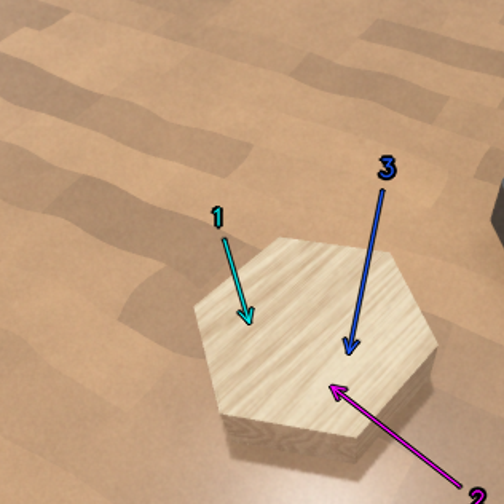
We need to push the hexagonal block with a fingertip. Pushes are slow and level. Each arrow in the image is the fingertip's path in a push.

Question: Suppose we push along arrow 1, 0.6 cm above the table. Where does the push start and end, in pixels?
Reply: From [224, 239] to [249, 322]

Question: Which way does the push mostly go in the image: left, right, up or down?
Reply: down

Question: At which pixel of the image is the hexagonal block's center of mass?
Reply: [314, 342]

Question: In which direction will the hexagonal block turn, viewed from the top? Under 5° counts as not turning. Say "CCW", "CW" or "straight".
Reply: CCW
